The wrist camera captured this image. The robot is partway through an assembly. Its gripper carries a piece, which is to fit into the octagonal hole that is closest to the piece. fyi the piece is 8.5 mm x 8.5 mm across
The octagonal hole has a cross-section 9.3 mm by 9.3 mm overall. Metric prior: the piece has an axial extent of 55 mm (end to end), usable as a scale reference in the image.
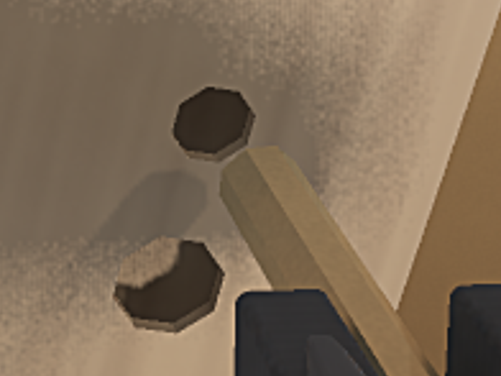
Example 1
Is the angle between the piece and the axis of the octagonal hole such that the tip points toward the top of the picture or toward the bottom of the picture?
Up
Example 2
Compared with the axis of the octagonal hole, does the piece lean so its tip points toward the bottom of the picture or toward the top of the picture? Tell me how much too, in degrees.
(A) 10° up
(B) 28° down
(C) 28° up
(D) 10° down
A
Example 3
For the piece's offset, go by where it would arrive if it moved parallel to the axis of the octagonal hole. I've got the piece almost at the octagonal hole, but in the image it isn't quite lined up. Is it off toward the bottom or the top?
bottom
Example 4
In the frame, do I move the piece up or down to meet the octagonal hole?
up
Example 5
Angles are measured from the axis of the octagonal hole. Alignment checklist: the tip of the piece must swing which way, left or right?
right
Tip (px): [256, 178]
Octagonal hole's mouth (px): [213, 124]
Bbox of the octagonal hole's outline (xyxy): [172, 87, 254, 161]
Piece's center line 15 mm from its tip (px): [310, 265]
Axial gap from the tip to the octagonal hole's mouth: 9.5 mm
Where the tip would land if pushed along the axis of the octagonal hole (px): [233, 141]
